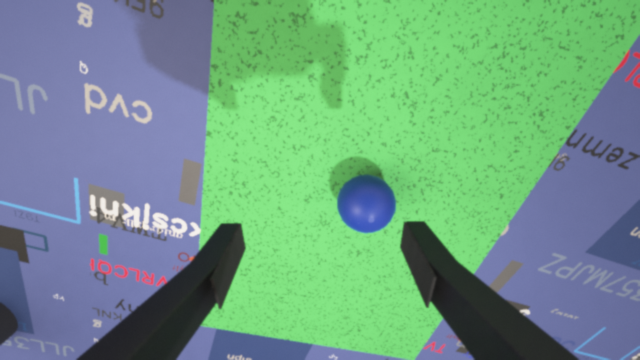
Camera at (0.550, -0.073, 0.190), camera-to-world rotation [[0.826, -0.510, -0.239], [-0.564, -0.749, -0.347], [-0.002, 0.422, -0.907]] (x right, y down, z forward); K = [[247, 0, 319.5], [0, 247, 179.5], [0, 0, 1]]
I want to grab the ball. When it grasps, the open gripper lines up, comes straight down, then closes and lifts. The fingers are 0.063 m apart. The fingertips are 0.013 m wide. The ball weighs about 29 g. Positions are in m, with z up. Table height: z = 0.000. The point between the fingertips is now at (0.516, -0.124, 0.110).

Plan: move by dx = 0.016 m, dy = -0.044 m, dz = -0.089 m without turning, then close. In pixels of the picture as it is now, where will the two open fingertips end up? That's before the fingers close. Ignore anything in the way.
(329, 192) and (410, 191)

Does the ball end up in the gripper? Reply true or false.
true

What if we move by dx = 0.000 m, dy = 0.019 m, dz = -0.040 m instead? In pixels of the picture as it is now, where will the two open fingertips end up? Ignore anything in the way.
(241, 162) and (362, 161)

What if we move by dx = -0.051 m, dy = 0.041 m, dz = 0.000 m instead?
(76, 225) and (236, 223)

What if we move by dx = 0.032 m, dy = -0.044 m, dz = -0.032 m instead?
(357, 226) and (473, 225)
